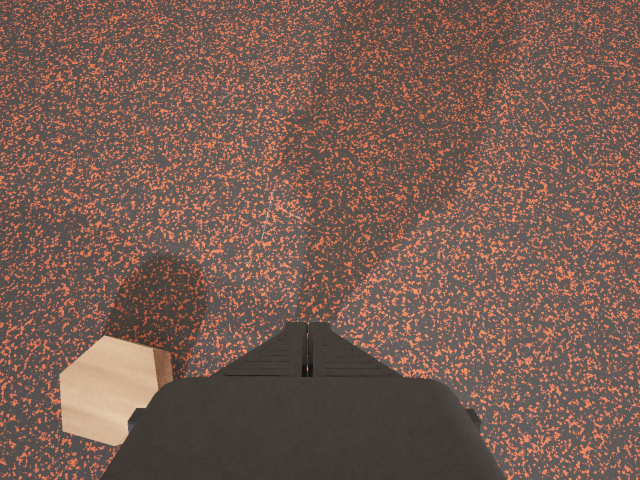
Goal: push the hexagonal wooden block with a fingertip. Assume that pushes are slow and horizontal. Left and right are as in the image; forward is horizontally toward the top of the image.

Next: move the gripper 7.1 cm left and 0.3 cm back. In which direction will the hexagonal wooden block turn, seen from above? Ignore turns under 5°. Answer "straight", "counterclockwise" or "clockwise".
counterclockwise

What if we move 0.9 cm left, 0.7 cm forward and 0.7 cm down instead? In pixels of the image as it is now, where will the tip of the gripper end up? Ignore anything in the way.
[284, 319]

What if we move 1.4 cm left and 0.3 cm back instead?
[270, 342]

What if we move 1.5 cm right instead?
[346, 335]
